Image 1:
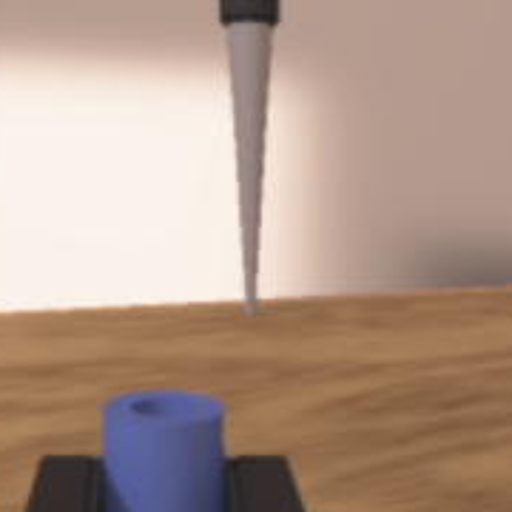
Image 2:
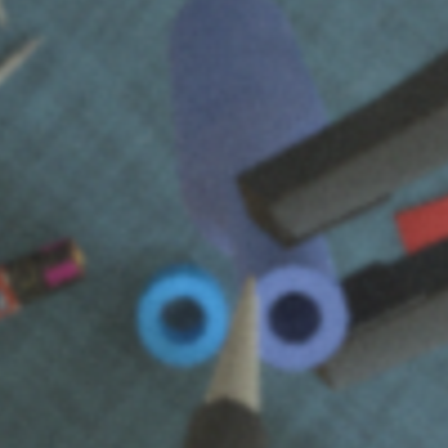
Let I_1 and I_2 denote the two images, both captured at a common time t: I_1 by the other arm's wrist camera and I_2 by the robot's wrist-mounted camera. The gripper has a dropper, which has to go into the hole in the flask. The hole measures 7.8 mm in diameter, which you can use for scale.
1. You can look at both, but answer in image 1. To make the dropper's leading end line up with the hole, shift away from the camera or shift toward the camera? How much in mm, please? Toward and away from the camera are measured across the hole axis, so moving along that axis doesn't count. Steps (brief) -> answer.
Image 1: tip at [250, 314], hole at [163, 407]
Image 2: tip at [251, 281], hole at [294, 318]
Let g be the gap along the axis, d the offset away from image 1's camera, and s the offset to the right in image 1
s ≈ 11.1 mm
In image 1 it looks 10.3 mm out along the axis: 0.97 g + 0.24 d - 0.01 s = 10.3
In image 2 it looks -4.5 mm across the axis (right is positive): -1.0 d - 0.03 s = -4.5
Solving: g = 9.7 mm, d = 4.2 mm
So: toward, 4.2 mm

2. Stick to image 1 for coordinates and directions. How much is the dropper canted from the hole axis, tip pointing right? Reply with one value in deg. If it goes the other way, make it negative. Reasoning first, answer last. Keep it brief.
Tip at [250, 314]
30 mm back along its center line: [249, 79]
If it were straight, that would be at [243, 75]
The difference has a component of 7.5 px right
At about 7.19 px/mm, that's 7.5 / 7.19 = 1.0 mm
Its tail end leans asin(1.0 / 30) = 2° that way, so its tip points left
So: -2

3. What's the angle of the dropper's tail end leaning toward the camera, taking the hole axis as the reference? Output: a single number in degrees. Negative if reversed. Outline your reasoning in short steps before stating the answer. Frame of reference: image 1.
If it were straight, the dropper would be seen about 80° from end-on
It's seen about 89° from end-on
Its tail end leans 89 - 80 = 9° away from the camera, so its tip points toward the camera
So: -9
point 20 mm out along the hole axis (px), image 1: [162, 230]
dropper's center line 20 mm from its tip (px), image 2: [239, 353]
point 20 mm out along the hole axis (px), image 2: [311, 391]
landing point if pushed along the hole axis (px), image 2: [245, 250]
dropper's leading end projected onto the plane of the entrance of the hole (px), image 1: [253, 399]

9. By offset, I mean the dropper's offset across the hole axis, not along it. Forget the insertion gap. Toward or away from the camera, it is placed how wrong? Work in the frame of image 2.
Too much toward the camera

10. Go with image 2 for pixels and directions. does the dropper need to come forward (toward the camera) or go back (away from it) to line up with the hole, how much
back, 10.9 mm

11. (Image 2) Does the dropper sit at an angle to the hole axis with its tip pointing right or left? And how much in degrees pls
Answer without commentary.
right, 8 deg

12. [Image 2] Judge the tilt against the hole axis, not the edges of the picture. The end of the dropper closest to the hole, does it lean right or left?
It leans right.
